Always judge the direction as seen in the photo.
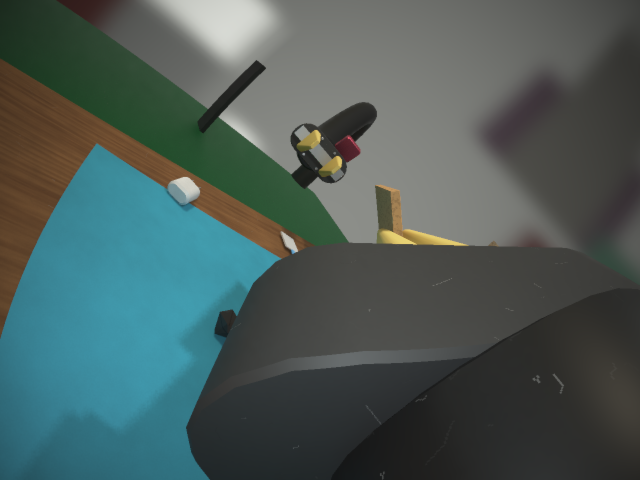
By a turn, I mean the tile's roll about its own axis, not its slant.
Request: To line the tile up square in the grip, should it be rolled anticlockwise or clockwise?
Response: clockwise
